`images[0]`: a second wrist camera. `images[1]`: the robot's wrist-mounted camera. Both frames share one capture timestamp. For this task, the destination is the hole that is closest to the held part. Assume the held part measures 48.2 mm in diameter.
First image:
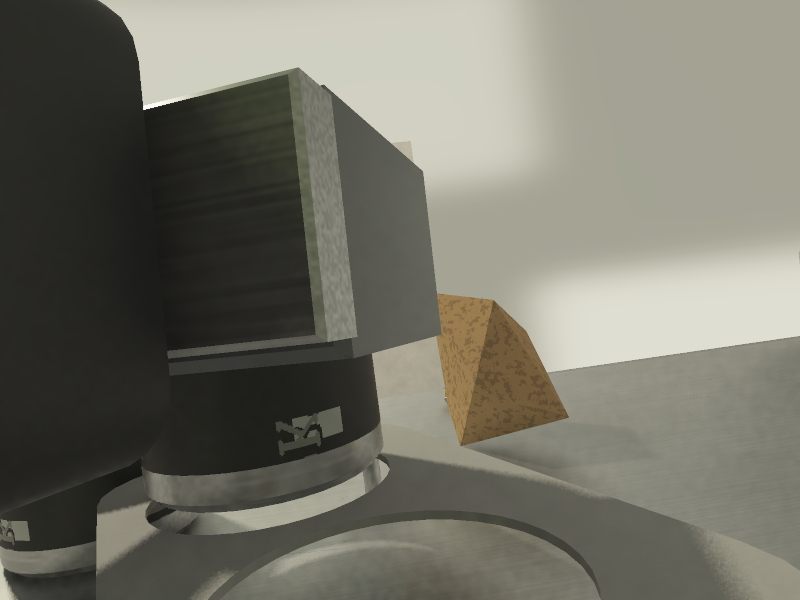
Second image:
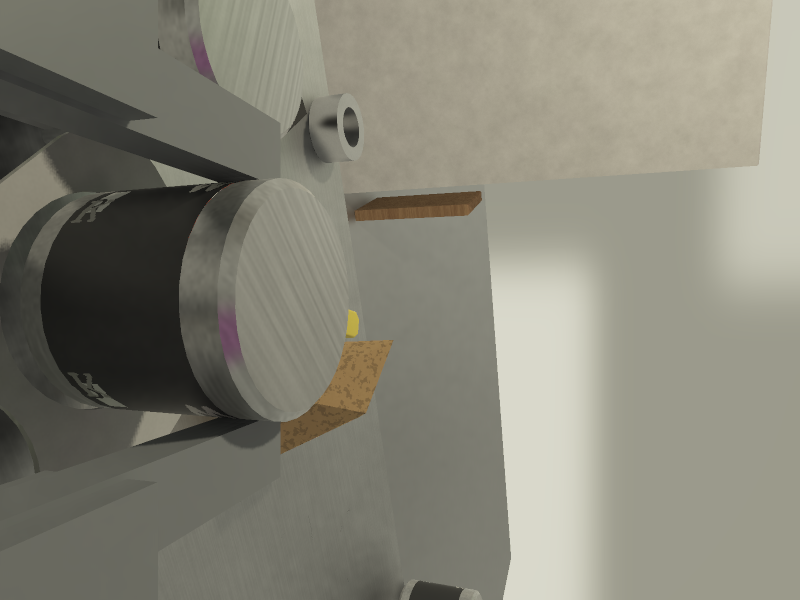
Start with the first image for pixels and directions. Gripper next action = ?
It's lined up and straight, so guide it straight in.
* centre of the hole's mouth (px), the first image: [272, 482]
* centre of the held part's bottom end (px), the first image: [270, 469]
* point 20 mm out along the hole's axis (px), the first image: [260, 387]
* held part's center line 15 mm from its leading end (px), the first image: [261, 398]
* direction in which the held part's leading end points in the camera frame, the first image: [0.13, 0.99, 0.03]
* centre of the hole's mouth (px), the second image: [104, 300]
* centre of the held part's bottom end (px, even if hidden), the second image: [114, 300]
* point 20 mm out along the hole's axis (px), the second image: [175, 300]
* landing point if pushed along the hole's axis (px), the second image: [104, 300]
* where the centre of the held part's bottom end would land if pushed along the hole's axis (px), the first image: [272, 482]

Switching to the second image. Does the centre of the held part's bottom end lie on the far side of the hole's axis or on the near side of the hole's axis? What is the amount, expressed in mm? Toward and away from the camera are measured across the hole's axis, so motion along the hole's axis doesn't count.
0.0 mm
